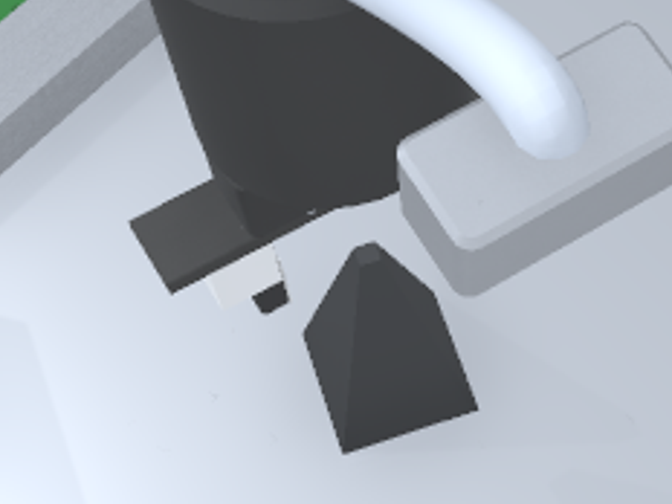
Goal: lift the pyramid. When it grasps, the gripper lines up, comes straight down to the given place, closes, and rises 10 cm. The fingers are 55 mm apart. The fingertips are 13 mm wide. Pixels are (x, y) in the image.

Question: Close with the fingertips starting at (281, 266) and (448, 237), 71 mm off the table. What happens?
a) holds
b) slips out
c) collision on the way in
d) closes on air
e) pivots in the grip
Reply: a
